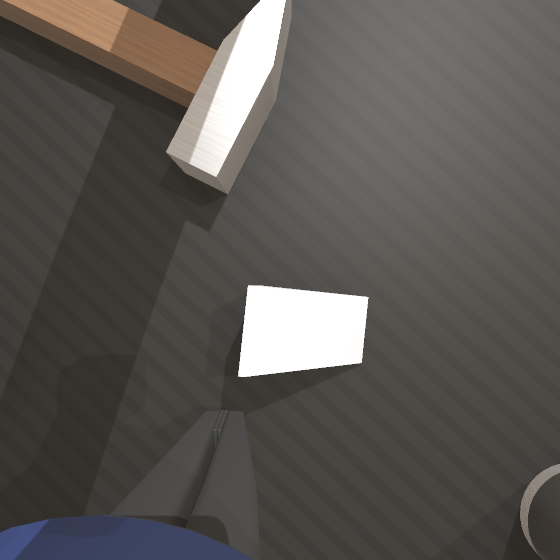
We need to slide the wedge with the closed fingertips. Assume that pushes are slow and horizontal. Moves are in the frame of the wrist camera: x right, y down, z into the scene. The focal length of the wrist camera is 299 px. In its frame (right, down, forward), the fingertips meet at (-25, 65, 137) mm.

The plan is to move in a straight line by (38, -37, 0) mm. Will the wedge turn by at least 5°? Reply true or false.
true

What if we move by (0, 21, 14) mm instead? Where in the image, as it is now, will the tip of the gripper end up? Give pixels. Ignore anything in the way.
(230, 450)

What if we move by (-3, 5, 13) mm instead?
(224, 419)

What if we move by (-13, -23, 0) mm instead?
(197, 372)

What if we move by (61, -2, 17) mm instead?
(349, 402)
